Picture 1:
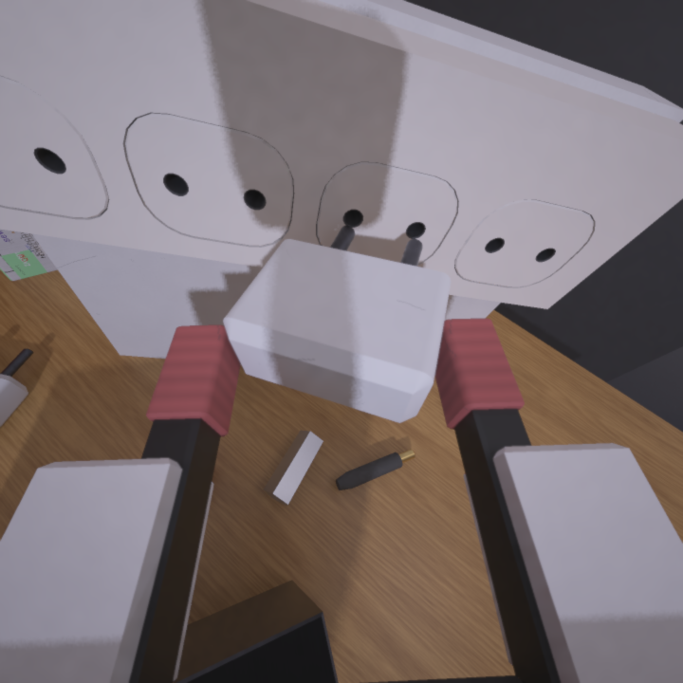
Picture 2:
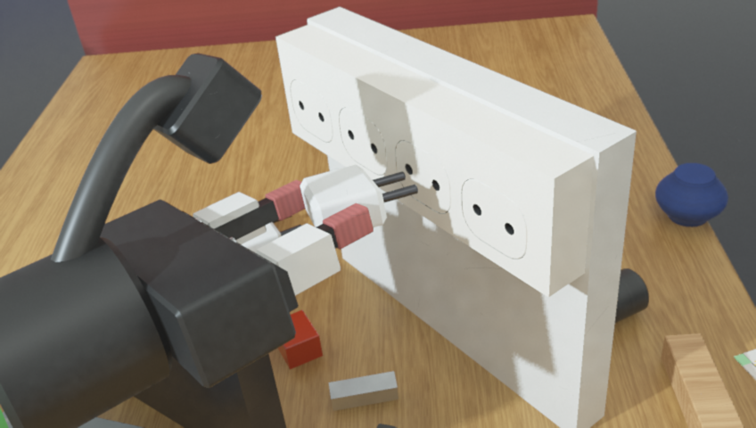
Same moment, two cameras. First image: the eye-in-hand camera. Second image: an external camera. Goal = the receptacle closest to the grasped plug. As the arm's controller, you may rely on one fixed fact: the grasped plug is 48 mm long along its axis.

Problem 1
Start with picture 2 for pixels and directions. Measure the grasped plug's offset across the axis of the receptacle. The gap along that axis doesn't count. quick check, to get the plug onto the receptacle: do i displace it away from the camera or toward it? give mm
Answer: toward the camera, 1.7 mm
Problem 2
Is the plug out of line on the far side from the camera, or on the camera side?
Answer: On the far side from the camera, 1.7 mm.
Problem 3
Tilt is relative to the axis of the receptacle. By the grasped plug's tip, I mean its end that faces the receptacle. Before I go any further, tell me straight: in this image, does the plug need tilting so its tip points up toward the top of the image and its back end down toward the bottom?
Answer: Yes
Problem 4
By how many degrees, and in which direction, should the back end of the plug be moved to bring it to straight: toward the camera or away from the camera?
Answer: 18°, toward the camera
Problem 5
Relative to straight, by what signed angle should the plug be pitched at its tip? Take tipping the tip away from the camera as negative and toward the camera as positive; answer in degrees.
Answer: -18°
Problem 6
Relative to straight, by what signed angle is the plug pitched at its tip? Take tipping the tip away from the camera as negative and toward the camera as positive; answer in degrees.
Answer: +18°
